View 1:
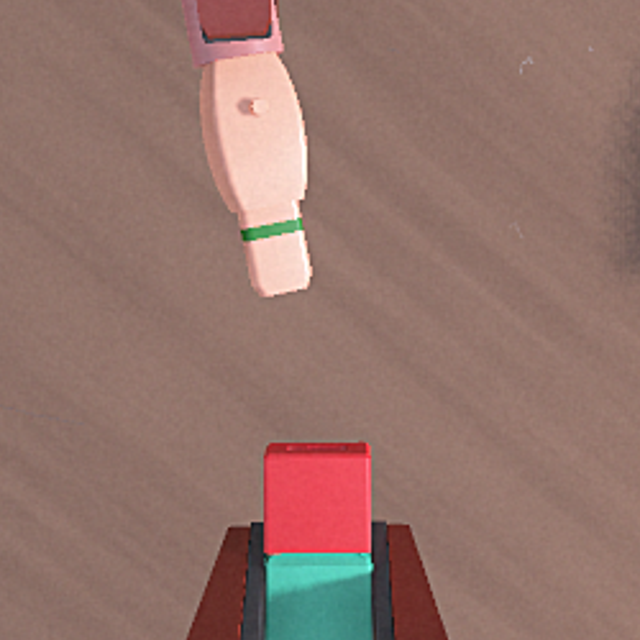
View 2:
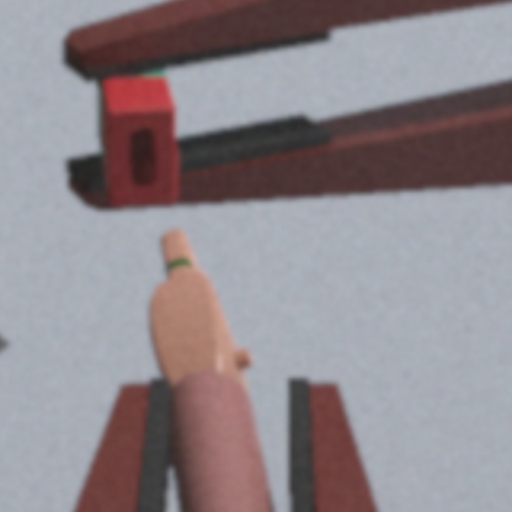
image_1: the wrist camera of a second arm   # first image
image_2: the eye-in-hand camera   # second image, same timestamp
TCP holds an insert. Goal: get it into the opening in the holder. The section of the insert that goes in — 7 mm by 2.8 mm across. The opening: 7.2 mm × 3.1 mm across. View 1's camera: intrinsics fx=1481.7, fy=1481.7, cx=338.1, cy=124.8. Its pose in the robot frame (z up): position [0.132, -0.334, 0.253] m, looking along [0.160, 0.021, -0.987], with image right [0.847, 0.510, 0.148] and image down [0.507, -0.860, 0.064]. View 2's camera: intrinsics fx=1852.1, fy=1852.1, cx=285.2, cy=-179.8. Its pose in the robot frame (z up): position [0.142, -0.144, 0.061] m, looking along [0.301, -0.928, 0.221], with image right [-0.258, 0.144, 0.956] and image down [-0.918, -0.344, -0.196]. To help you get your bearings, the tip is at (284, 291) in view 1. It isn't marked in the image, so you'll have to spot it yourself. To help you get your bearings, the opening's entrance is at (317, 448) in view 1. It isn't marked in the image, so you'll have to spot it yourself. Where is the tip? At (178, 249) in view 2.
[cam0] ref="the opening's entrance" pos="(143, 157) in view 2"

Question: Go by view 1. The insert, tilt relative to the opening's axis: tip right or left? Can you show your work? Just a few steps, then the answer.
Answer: Tip at (284, 291)
20 mm back along its center line: (251, 121)
If it were straight, that would be at (282, 118)
The difference has a component of 31.4 px left
At about 8.68 px/mm, that's 31.4 / 8.68 = 3.6 mm
Its back end leans asin(3.6 / 20) = 10° that way, so its tip points right
Answer: Right
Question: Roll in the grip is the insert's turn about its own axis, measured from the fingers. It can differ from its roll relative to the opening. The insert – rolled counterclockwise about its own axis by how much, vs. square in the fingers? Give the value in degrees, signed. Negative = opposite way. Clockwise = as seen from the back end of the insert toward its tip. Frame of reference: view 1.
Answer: 17
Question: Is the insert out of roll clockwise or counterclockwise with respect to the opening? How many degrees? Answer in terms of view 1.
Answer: 18° counterclockwise
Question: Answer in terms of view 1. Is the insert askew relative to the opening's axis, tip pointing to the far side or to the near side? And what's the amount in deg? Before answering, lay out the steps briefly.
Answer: If it were straight, the insert would be seen about 85° from end-on
It's seen about 86° from end-on
Its back end leans 86 - 85 = 1° to the far side, so its tip points to the near side
Answer: 1° to the near side
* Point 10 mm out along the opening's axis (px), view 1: (316, 361)
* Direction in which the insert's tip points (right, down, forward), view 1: [0.19, 0.98, -0.03]
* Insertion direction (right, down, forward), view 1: [0.01, 1.00, -0.03]
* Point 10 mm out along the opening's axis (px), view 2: (150, 190)
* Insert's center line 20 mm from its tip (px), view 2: (200, 365)
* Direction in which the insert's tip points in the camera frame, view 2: [-0.16, -0.37, 0.92]
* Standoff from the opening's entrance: 18.3 mm
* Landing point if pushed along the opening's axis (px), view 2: (162, 184)
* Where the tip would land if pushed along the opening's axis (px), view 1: (285, 452)
